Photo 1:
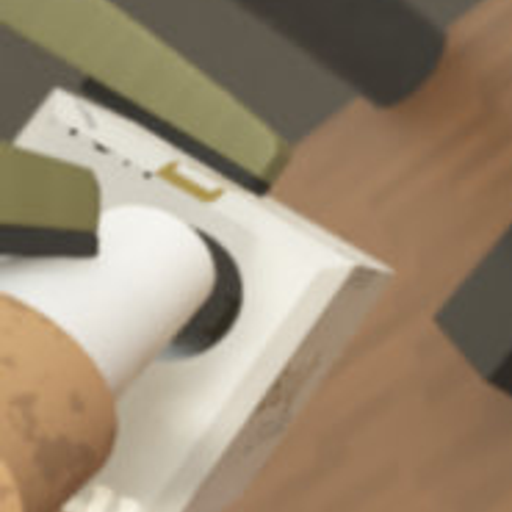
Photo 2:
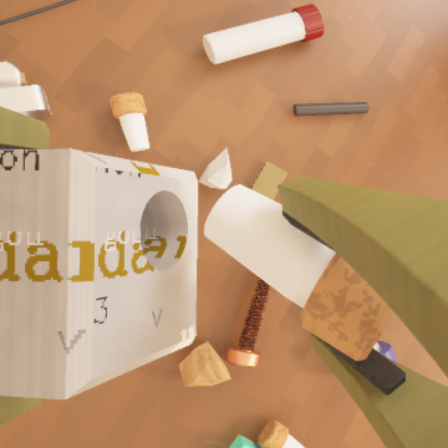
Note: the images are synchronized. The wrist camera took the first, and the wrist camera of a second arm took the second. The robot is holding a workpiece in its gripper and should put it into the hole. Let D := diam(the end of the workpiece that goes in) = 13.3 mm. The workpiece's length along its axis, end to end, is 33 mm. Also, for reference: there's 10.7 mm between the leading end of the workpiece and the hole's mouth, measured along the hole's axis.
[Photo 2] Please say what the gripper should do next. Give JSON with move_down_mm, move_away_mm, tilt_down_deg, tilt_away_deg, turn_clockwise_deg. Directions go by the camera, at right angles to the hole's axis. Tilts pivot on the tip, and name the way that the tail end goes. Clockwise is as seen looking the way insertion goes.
{"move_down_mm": 3.3, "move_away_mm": -0.4, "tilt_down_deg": -31, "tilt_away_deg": -3, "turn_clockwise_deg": 0}
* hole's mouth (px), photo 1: (164, 292)
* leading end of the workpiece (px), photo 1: (151, 261)
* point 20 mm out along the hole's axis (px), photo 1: (80, 288)
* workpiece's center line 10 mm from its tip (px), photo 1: (81, 314)
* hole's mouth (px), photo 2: (165, 229)
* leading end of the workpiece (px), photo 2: (225, 211)
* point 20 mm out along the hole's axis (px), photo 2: (276, 230)
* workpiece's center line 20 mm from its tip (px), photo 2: (323, 272)
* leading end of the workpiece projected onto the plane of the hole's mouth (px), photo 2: (167, 211)
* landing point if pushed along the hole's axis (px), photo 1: (188, 265)
